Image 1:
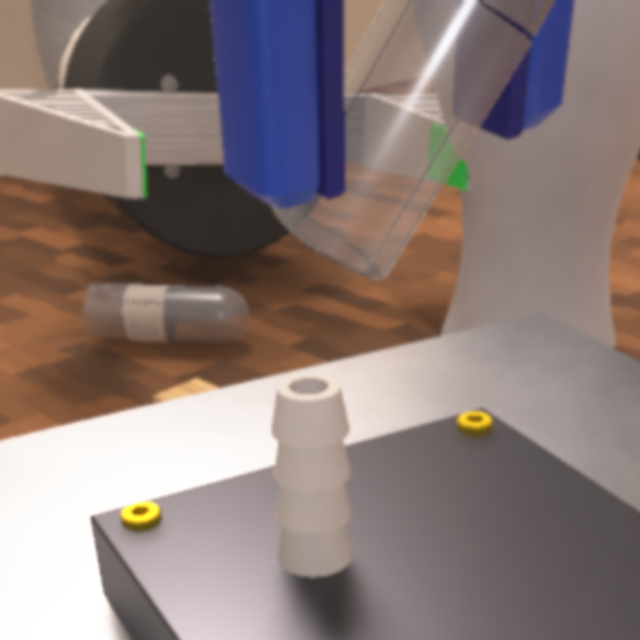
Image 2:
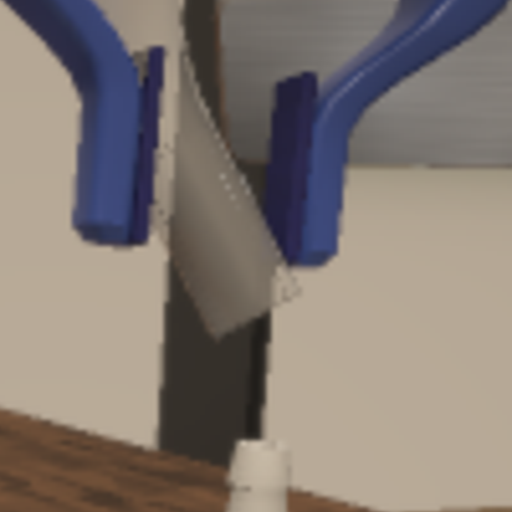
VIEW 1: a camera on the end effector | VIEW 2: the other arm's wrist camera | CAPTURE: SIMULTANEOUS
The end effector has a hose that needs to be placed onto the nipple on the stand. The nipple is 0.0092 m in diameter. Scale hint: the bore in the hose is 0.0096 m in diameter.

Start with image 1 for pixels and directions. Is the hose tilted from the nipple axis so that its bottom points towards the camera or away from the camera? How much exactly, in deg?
4 deg towards
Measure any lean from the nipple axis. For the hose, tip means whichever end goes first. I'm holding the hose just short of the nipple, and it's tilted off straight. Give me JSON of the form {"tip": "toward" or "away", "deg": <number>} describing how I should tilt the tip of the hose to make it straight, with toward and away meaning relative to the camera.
{"tip": "away", "deg": 4}
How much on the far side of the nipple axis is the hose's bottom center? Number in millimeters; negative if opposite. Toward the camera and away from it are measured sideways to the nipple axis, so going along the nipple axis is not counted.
-3.1
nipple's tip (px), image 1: [308, 386]
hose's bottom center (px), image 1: [328, 242]
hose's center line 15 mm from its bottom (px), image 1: [408, 106]
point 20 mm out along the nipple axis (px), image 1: [302, 206]
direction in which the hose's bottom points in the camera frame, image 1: [-0.52, 0.74, 0.42]
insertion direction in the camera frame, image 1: [0.02, 0.82, 0.57]
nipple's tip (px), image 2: [262, 444]
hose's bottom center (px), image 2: [257, 316]
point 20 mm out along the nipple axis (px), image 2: [274, 297]
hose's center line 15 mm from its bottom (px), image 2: [206, 218]
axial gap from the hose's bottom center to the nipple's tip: 17.2 mm
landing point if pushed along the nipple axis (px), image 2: [248, 440]
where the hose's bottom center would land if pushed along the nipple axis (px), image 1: [332, 397]
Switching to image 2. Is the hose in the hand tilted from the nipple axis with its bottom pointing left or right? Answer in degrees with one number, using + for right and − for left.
32
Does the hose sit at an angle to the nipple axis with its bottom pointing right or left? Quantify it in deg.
32 deg right
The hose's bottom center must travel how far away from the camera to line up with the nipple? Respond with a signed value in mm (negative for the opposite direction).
-3.5
